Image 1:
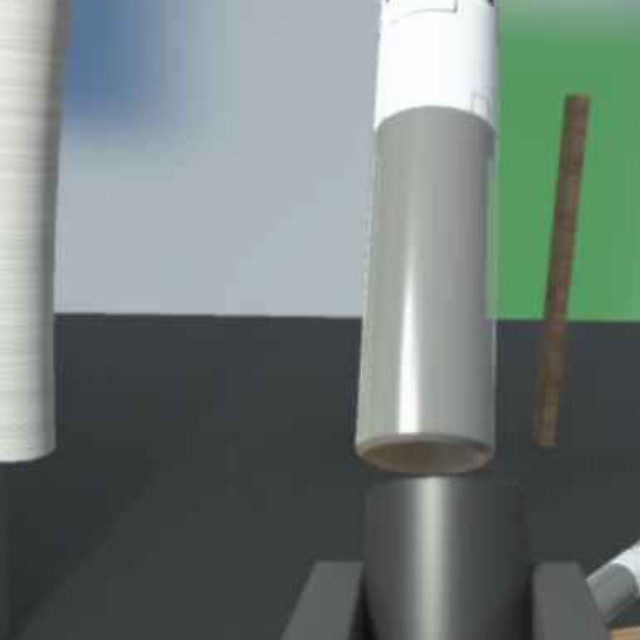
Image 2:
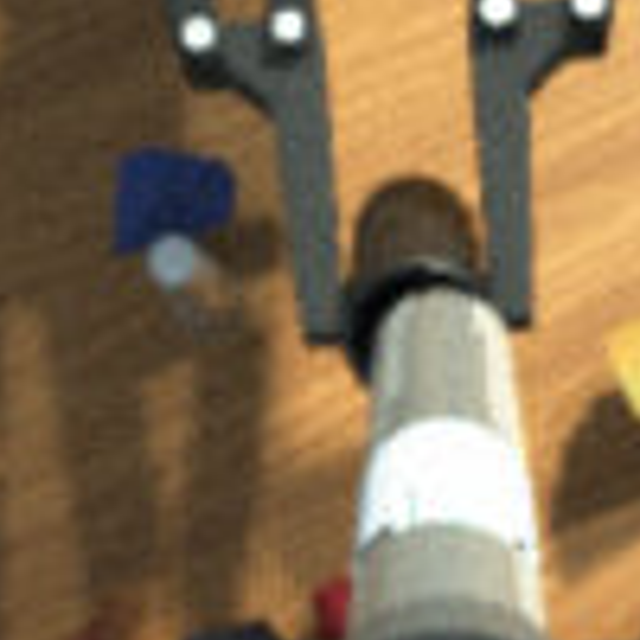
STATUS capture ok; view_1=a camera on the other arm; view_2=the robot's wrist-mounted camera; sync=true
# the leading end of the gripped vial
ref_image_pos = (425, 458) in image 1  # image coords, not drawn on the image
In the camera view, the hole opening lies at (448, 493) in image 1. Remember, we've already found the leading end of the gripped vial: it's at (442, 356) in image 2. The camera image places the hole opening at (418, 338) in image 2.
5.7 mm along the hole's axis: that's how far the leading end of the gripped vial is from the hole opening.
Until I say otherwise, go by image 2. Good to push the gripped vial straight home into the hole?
No. Move the gripped vial 3.7 mm left and 1.4 mm closer to the camera. Then slide it straight in.
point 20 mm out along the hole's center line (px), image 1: (449, 368)
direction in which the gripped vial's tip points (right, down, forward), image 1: [-0.02, 0.95, -0.31]
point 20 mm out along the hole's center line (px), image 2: (419, 377)
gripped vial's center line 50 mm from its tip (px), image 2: (444, 482)
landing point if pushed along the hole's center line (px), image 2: (441, 345)
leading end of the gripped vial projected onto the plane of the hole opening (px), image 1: (424, 495)
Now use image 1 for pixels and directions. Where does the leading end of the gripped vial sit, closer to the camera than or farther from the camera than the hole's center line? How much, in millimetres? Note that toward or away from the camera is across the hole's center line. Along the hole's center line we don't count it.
farther, 1.6 mm
